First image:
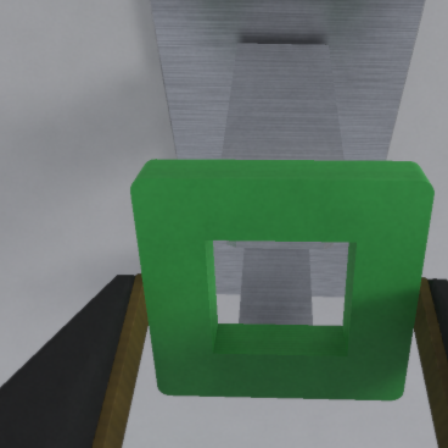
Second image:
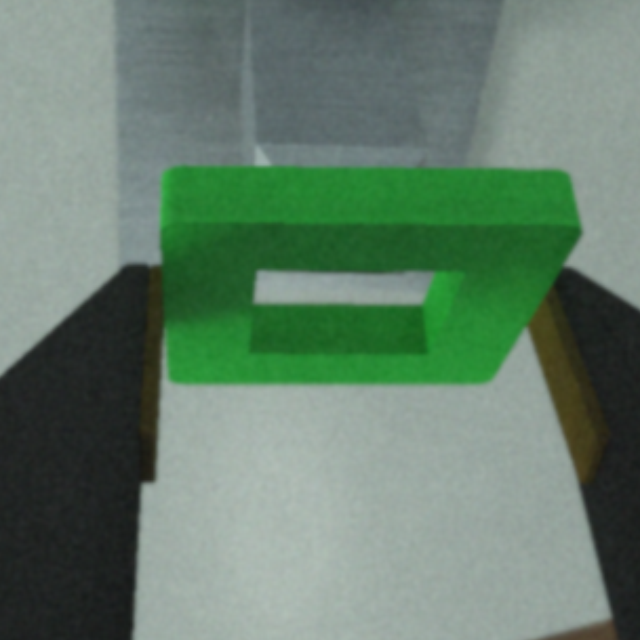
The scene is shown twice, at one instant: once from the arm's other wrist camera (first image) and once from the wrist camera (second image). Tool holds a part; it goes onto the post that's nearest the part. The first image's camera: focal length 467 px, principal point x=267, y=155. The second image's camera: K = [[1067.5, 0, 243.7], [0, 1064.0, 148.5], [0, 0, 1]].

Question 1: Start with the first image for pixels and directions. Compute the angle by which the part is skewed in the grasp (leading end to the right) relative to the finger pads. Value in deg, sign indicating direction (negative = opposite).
0
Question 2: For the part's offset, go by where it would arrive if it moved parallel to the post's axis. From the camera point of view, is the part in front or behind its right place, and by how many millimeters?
Behind, 2.0 mm
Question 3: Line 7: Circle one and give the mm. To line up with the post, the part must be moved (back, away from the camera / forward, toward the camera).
Forward, toward the camera, 2.0 mm
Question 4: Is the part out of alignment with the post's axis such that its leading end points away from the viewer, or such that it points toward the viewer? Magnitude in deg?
away, 19°
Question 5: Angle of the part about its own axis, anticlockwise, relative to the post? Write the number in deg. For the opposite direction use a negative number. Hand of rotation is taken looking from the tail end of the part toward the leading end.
+1
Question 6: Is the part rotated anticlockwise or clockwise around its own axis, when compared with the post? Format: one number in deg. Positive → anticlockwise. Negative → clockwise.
+1
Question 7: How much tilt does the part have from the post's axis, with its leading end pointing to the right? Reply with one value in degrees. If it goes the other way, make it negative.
0
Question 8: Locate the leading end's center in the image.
x=280, y=273
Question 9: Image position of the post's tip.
x=281, y=220
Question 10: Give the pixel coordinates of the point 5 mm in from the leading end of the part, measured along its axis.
x=280, y=296
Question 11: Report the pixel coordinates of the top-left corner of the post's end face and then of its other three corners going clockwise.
x=232, y=188, x=332, y=190, x=323, y=249, x=236, y=247
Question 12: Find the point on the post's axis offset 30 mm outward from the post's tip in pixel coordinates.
x=280, y=429
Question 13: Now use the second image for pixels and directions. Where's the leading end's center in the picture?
x=345, y=262
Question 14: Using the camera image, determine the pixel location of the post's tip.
x=335, y=224
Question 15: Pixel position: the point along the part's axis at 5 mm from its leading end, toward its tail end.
x=348, y=306
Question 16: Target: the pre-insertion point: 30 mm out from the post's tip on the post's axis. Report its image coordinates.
x=366, y=442
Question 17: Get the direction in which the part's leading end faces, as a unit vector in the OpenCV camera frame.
[-0.01, -0.83, 0.56]
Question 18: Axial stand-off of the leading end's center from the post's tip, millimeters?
8.5 mm
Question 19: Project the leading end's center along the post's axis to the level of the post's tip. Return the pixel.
x=337, y=210
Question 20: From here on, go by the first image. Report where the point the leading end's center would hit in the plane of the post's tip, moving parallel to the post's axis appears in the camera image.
x=280, y=228
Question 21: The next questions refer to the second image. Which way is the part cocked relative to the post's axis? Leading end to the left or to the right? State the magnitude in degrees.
right, 3°
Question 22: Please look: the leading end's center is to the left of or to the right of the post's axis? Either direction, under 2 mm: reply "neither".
neither
